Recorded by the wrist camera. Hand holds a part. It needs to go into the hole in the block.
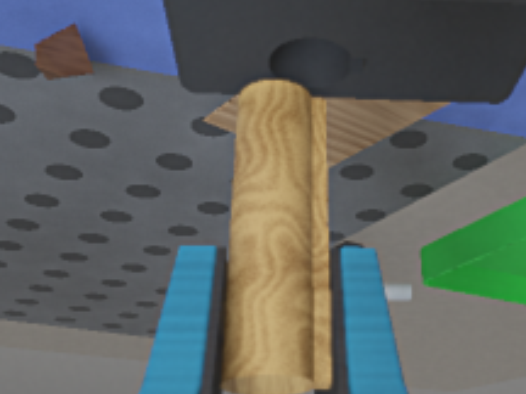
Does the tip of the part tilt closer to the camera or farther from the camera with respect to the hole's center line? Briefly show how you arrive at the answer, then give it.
Tip at (275, 103)
50 mm back along its center line: (269, 340)
If it were straight, that would be at (268, 345)
The difference has a component of 4.4 px closer to the camera
At about 1.32 px/mm, that's 4.4 / 1.32 = 3.3 mm
Its rear end leans asin(3.3 / 50) = 4° that way, so its tip points farther from the camera
Final answer: farther
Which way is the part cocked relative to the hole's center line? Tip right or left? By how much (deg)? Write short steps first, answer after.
Tip at (275, 103)
50 mm back along its center line: (269, 340)
If it were straight, that would be at (268, 345)
The difference has a component of 1.0 px right
At about 5.83 px/mm, that's 1.0 / 5.83 = 0.2 mm
Its rear end leans asin(0.2 / 50) = 0° that way
Final answer: 0°
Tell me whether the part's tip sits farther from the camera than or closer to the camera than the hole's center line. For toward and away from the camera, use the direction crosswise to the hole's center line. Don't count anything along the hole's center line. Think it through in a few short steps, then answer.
Tip at (275, 103), hole at (311, 64)
Gap along the axis ≈ 3.1 mm
Pushed straight in, it lands at (276, 90)
Its miss has a component of 27.7 px farther from the camera
Scale that way ≈ 2.83 px/mm
Offset = 27.7 / 2.83 = 9.8 mm
Final answer: farther
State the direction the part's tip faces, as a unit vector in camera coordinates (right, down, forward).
[-0.04, -0.87, 0.50]
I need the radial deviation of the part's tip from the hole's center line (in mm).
12.0
